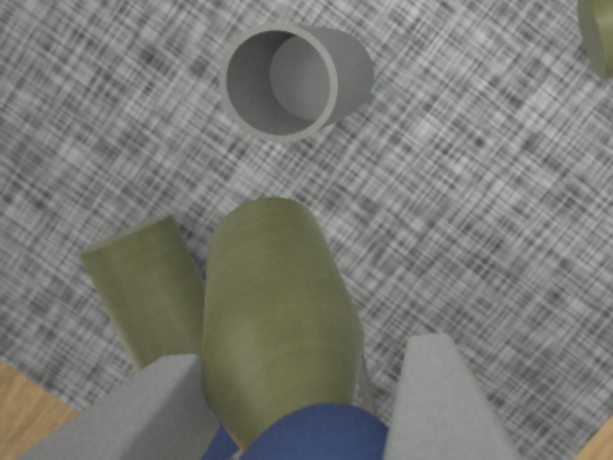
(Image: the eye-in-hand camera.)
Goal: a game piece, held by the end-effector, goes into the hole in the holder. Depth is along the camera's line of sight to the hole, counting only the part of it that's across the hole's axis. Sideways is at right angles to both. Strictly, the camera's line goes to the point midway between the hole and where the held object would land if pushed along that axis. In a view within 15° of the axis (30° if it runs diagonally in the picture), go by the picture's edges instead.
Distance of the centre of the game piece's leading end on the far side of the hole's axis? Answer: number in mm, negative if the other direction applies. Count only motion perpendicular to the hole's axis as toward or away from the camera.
21
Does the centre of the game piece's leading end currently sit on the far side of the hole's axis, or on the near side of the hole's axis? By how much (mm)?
Far side, 21 mm
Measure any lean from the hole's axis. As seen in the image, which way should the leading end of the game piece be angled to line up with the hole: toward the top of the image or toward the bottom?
bottom
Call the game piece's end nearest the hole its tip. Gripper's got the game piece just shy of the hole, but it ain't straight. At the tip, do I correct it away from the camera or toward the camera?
Toward
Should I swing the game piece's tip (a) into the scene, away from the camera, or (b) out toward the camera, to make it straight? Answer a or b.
b
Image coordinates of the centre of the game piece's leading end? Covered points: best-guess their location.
(267, 246)
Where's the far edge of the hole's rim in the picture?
(234, 108)
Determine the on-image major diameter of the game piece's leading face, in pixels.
113 px
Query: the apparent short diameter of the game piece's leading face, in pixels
91 px
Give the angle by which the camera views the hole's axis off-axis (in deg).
24 degrees
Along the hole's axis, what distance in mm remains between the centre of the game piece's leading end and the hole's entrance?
7 mm
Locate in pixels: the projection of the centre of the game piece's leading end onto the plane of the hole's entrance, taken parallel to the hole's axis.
(278, 235)
